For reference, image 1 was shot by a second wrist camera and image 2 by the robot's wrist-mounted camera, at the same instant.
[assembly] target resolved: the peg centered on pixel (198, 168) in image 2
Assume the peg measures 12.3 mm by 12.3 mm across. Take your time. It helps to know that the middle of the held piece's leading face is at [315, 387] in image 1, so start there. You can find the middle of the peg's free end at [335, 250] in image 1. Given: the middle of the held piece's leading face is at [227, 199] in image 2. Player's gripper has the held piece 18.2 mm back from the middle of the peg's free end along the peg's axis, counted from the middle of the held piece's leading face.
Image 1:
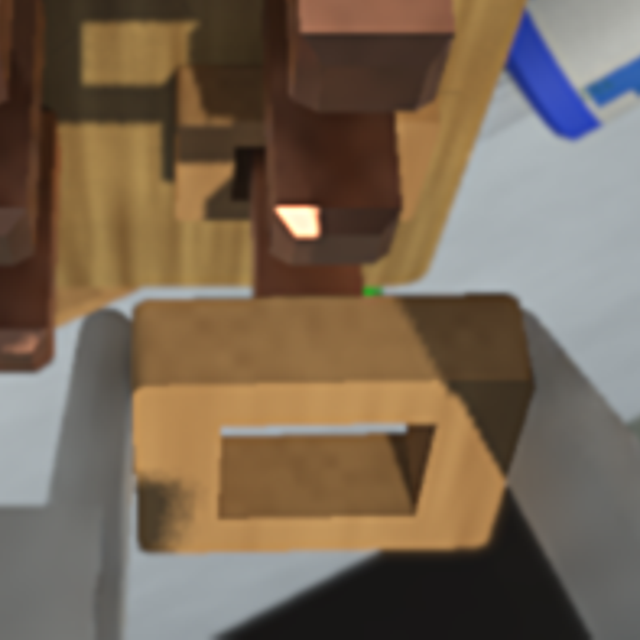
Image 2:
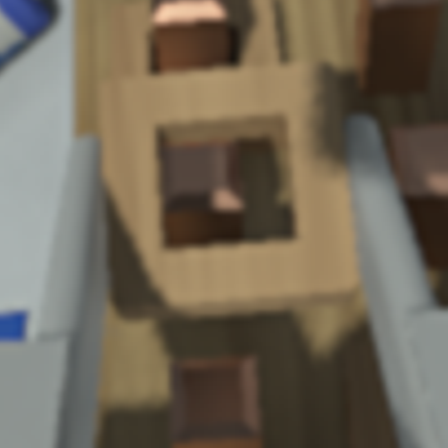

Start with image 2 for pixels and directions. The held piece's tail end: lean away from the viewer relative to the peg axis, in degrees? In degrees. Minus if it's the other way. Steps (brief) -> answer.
Leading end at [227, 199]
10 mm back along its center line: [224, 174]
If it were straight, that would be at [224, 160]
The difference has a component of 13.3 px toward the viewer
At about 6.9 px/mm, that's 13.3 / 6.9 = 1.9 mm
Its tail end leans asin(1.9 / 10) = 11° that way, so its leading end points away from the viewer
Final answer: -11

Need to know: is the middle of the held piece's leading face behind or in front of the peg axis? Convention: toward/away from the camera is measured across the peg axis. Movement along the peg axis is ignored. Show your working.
Image 2: leading end at [227, 199], peg at [198, 168]
Image 1: leading end at [315, 387], peg at [335, 250]
Let g be the gap along the axis, d the offset away from image 2's camera, and s the offset to the right in image 2
s ≈ 3.6 mm
In image 2 it looks -4.5 mm out along the axis: 0.51 g + 0.86 d - 0.02 s = -4.5
In image 1 it looks 11.4 mm out along the axis: 0.94 g + 0.35 d - 0.03 s = 11.4
Solving: g = 18.2 mm, d = -15.9 mm
Final answer: in front

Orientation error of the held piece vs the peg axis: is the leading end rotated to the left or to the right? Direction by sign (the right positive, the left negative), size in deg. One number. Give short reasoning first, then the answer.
Leading end at [227, 199]
10 mm back along its center line: [224, 174]
If it were straight, that would be at [224, 160]
The difference has a component of 1.9 px to the left
At about 8.04 px/mm, that's 1.9 / 8.04 = 0.2 mm
Its tail end leans asin(0.2 / 10) = 1° that way, so its leading end points to the right
Final answer: 1
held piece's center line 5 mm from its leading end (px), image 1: [320, 443]
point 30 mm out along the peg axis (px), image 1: [353, 572]
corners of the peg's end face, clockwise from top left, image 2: [170, 147], [224, 143], [228, 190], [172, 194]
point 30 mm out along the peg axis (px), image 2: [185, 51]
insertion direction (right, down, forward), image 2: [0.09, 0.43, 0.90]
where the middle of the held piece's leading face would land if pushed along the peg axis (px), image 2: [232, 261]
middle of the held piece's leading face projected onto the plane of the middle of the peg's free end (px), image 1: [306, 187]

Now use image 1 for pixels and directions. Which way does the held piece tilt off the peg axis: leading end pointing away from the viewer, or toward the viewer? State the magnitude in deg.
away, 11 degrees

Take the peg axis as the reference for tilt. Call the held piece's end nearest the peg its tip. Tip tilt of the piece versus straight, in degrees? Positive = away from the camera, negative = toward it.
+11°
